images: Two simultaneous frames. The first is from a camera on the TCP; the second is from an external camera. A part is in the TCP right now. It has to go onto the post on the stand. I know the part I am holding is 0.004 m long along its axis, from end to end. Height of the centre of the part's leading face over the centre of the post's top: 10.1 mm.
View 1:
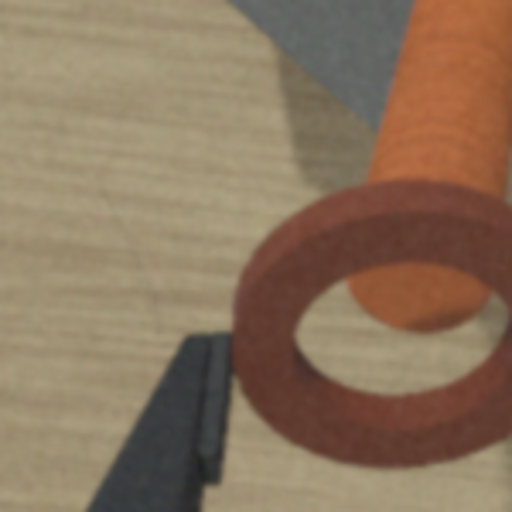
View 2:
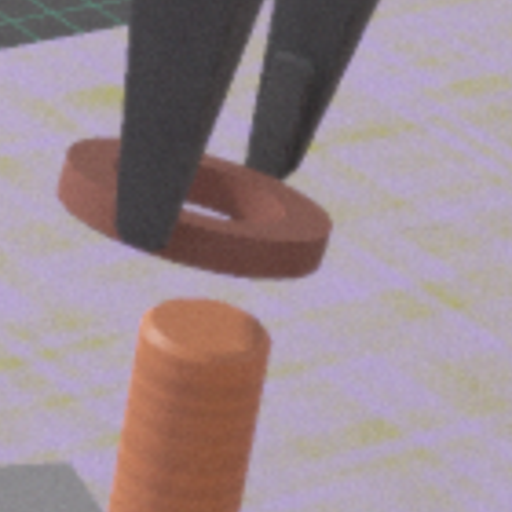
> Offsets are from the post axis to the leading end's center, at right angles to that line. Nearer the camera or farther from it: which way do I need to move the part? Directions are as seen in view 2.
Nearer the camera.
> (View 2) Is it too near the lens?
No
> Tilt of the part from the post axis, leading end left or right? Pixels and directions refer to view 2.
Left
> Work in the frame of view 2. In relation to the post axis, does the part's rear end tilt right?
Yes
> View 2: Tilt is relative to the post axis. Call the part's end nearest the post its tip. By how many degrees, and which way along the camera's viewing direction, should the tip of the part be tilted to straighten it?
10° away from the camera
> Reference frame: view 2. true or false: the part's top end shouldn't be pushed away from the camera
true
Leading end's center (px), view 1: (401, 315)
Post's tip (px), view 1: (417, 281)
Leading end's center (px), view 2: (187, 228)
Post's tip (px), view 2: (207, 324)
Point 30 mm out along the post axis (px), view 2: (254, 66)
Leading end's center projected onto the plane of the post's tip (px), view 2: (172, 313)
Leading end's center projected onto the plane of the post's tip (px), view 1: (415, 246)
